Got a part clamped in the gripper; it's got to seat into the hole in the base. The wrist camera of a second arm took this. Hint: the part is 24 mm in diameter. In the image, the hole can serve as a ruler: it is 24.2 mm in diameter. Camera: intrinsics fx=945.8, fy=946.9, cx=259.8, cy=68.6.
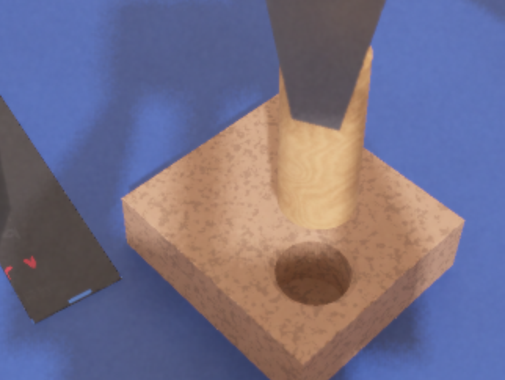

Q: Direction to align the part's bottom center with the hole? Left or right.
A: Right
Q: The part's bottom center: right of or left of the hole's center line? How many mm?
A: 0.9 mm left
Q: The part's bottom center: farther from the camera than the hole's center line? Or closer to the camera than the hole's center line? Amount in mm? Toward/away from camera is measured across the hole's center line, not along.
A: 6.1 mm farther
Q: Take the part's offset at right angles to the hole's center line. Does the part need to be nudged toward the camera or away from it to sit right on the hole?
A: Toward it
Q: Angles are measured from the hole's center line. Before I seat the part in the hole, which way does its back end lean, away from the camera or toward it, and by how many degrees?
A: Away from the camera, by 2 degrees.
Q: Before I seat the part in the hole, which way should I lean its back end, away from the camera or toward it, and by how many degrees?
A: Toward the camera, by 2 degrees.
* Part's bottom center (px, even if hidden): (317, 202)
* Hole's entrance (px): (313, 268)
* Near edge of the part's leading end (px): (314, 228)
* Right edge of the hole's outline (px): (352, 273)
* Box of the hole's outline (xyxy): [275, 237, 352, 301]
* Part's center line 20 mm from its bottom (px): (319, 155)
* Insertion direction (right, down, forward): [-0.02, 0.74, 0.68]
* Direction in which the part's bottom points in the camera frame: [0.00, 0.76, 0.65]
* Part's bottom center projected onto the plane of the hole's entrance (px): (312, 252)
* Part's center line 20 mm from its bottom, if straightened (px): (321, 157)
